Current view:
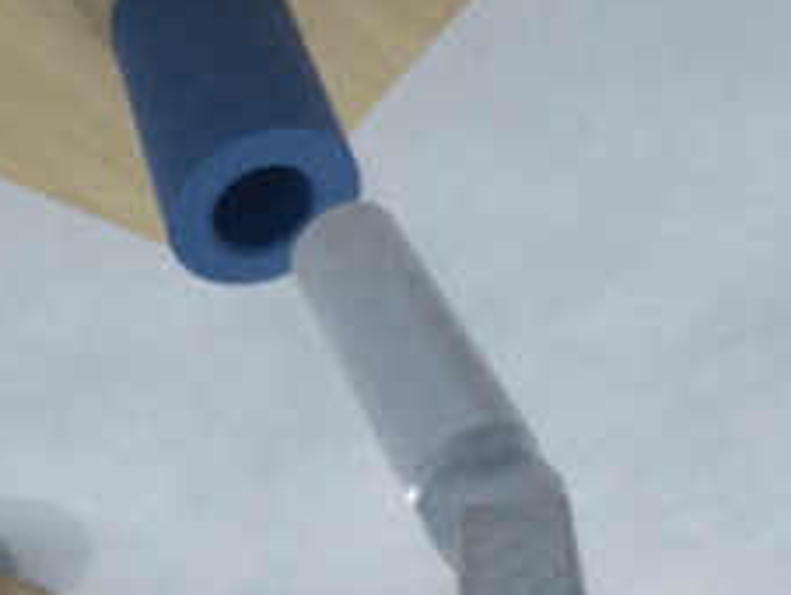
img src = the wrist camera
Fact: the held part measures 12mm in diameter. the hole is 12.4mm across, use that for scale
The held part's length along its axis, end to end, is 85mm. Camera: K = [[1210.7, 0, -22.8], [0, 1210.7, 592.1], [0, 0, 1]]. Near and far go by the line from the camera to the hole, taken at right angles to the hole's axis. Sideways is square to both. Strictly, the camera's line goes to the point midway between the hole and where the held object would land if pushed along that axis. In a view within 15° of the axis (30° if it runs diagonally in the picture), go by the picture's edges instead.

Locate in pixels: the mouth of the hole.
(263, 212)

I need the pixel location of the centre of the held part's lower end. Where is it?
(340, 243)

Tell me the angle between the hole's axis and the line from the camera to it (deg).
44

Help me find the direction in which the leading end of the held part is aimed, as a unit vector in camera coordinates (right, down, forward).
[-0.13, -0.75, 0.65]

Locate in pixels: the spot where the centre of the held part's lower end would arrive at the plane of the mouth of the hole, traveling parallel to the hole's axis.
(308, 163)

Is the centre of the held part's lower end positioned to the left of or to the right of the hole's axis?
Right

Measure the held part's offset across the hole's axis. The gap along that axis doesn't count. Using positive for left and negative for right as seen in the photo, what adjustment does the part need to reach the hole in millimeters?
+6.6 mm

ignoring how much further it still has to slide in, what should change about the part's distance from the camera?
make it farther

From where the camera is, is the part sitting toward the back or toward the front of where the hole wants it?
front

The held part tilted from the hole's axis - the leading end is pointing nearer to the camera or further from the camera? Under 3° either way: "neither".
Further

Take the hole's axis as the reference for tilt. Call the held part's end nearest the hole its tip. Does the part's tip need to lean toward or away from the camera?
It needs to lean toward the camera.
